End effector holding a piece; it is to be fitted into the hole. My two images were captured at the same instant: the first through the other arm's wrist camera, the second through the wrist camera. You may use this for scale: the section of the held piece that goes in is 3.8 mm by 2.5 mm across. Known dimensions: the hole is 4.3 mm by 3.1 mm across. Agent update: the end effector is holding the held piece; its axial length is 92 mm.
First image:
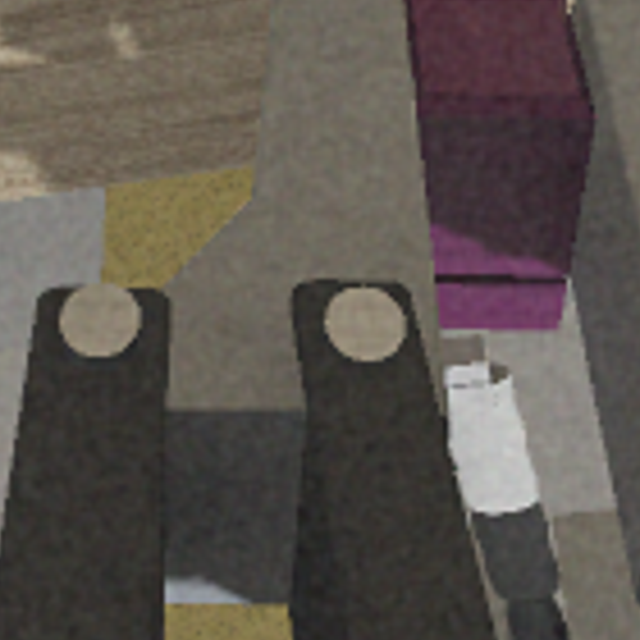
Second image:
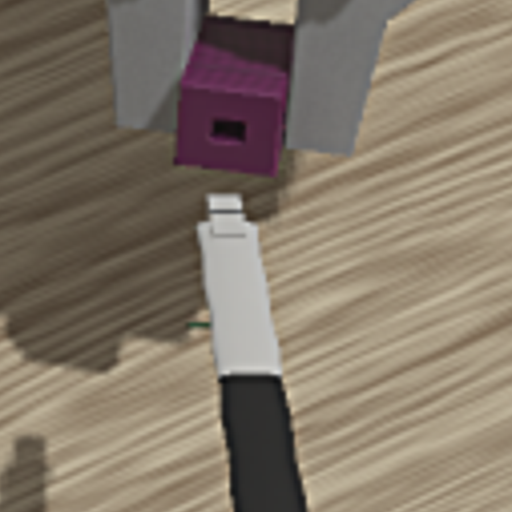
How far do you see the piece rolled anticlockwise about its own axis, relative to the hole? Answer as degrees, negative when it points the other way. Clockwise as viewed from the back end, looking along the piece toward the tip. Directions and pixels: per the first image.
0.0
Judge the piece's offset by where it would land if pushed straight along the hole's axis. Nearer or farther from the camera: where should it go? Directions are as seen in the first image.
nearer
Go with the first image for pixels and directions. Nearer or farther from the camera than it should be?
farther
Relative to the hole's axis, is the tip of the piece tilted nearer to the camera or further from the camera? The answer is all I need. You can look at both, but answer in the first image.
nearer
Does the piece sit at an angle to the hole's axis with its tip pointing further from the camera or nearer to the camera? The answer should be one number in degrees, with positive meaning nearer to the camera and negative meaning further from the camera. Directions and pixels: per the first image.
12.0
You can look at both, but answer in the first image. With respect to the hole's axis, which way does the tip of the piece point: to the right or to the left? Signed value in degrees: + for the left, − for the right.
11.4
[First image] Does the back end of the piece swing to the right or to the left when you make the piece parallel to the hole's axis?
left
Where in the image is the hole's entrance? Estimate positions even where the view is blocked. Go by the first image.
(462, 265)
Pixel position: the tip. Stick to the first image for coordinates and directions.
(462, 350)
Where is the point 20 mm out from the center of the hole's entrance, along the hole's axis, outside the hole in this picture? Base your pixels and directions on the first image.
(441, 425)
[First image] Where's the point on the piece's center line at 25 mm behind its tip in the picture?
(498, 483)
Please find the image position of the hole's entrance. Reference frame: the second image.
(227, 131)
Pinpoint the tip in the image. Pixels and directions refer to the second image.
(223, 202)
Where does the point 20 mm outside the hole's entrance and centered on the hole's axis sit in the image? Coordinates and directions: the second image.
(204, 210)
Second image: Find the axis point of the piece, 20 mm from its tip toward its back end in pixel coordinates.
(241, 320)
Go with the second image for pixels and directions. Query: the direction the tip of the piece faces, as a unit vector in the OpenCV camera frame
[-0.02, -0.59, 0.80]
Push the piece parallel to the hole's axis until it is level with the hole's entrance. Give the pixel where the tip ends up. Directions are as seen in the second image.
(237, 150)
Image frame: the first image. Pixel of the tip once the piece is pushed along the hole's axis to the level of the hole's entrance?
(477, 239)
